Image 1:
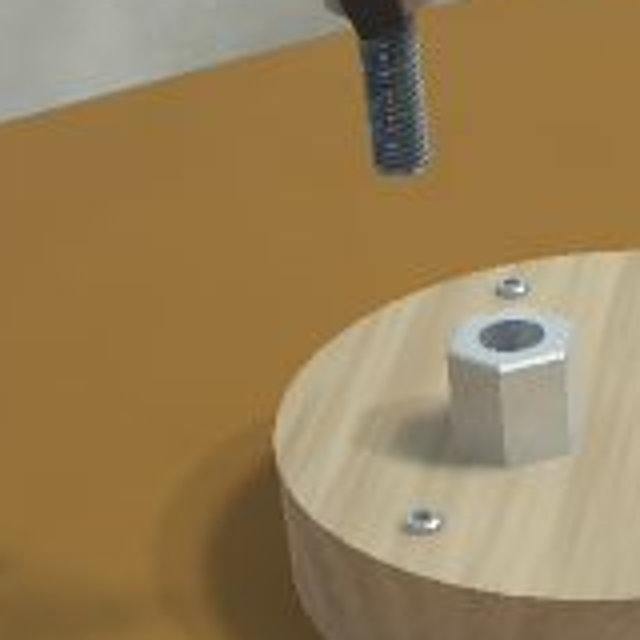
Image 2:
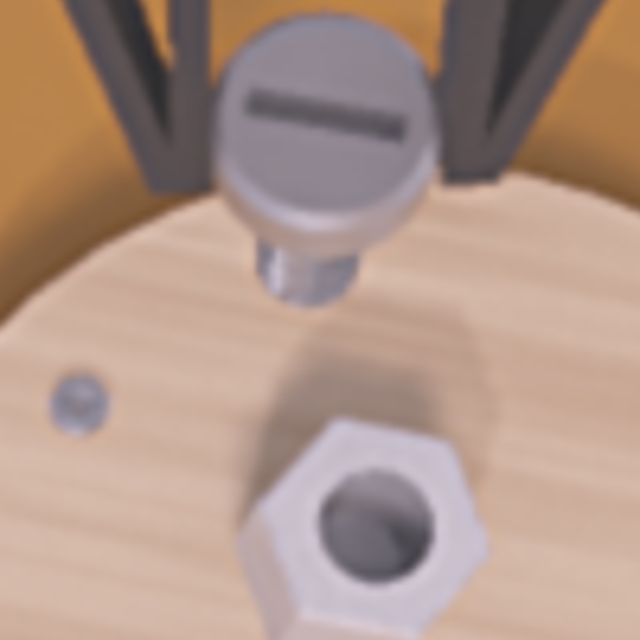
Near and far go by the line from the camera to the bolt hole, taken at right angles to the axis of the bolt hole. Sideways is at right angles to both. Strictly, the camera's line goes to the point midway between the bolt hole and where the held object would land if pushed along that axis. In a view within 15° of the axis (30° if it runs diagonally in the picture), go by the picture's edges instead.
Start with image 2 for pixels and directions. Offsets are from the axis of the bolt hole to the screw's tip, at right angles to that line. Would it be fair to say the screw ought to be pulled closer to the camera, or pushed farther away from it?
pulled

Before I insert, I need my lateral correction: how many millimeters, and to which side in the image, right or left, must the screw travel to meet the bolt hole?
12 mm, right

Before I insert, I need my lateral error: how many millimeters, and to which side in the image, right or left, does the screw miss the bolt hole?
12 mm, left

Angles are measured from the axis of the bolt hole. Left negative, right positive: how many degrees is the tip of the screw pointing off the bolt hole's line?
5.2°
